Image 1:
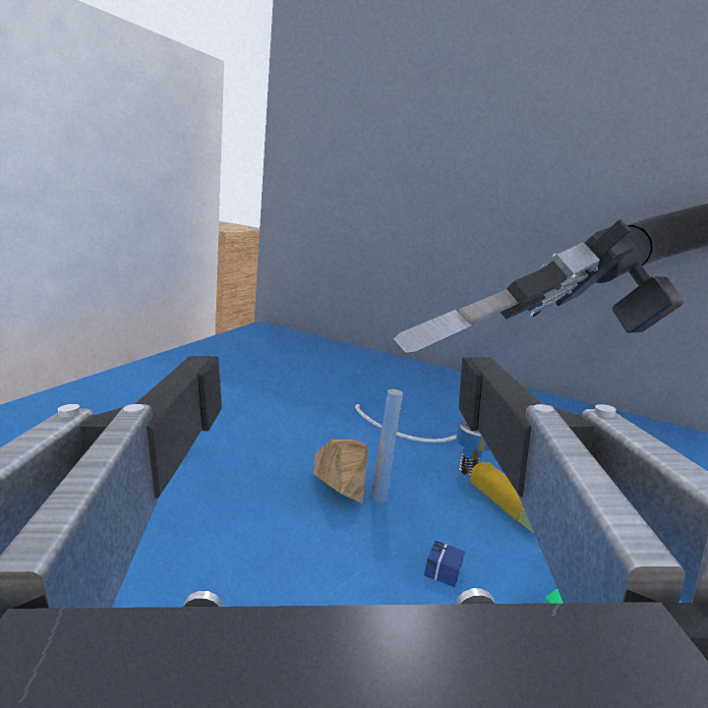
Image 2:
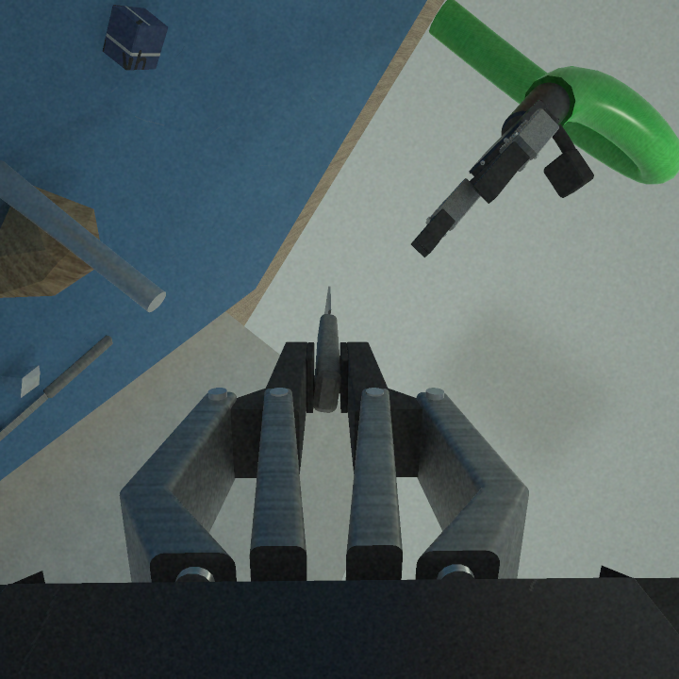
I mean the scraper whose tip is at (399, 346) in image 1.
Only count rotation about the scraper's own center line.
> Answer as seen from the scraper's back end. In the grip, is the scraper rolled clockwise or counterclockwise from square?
Clockwise
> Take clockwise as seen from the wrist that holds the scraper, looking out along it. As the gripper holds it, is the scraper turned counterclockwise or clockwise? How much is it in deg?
Clockwise, 8°
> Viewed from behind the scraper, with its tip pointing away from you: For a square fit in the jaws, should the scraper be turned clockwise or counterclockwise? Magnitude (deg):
Counterclockwise, 8°
